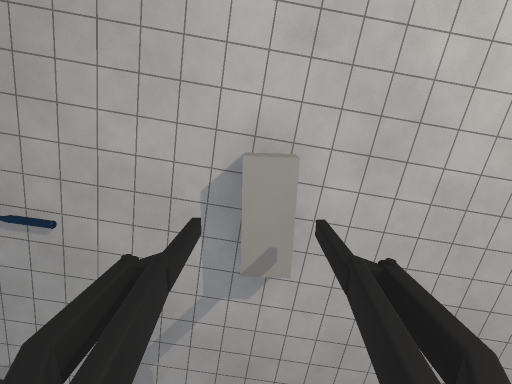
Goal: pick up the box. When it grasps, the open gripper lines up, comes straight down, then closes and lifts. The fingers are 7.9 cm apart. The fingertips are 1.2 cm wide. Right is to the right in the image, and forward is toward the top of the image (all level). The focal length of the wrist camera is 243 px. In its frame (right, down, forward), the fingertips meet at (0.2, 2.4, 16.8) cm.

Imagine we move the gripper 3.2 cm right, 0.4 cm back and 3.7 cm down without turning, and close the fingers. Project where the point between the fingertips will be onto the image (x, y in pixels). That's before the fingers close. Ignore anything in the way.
(297, 213)

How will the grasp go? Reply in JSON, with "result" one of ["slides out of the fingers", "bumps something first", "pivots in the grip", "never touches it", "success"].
{"result": "bumps something first"}
